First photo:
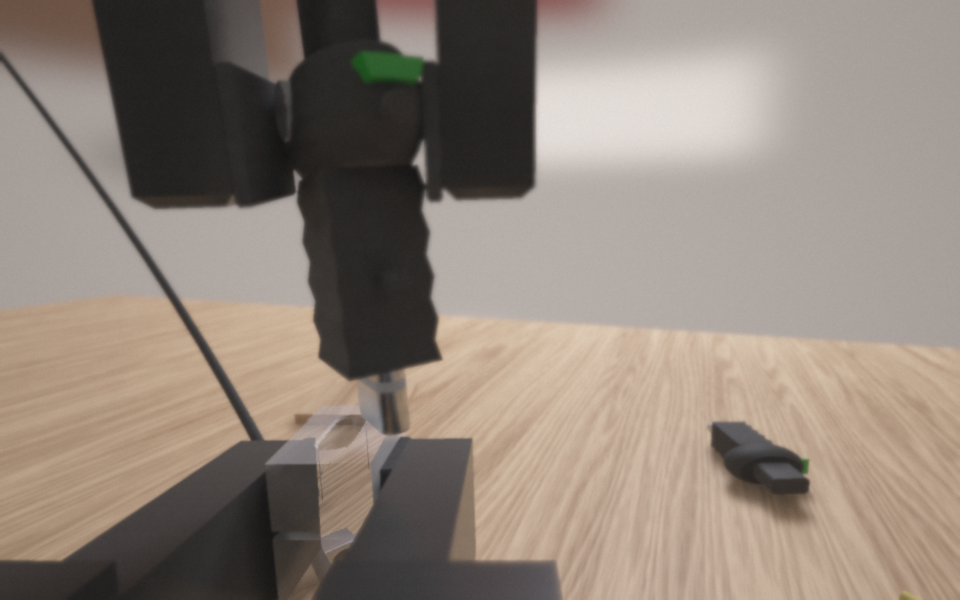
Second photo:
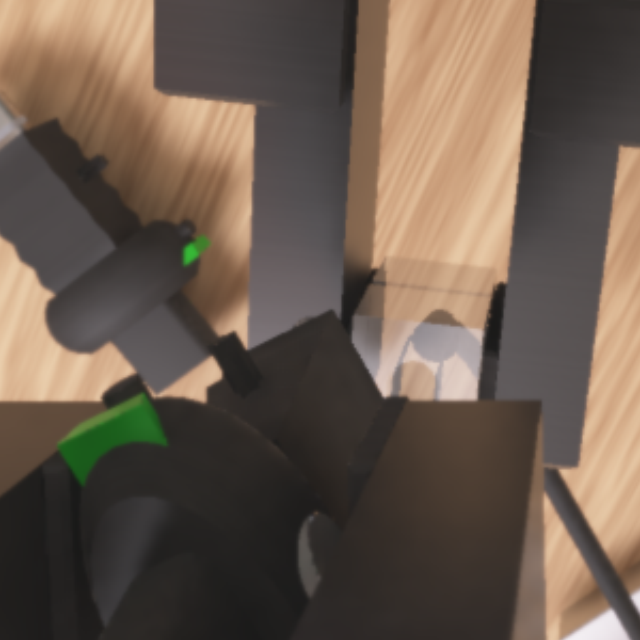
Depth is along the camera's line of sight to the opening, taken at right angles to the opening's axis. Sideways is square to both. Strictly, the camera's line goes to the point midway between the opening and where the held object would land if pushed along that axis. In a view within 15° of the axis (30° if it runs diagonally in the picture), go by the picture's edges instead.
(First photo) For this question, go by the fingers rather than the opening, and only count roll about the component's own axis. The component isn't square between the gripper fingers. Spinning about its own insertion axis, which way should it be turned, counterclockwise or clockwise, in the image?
clockwise

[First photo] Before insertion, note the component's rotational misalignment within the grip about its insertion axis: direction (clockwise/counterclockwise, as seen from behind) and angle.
Counterclockwise, 25°

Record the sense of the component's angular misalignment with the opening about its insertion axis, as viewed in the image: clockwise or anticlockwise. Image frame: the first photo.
anticlockwise

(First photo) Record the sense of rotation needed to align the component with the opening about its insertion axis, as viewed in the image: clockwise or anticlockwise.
clockwise

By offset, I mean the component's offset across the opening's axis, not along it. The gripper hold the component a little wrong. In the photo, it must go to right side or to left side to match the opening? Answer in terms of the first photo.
Left side

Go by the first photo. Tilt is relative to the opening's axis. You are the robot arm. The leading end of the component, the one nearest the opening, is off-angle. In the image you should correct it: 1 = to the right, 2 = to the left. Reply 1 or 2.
2

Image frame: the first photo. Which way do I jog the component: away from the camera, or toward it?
away
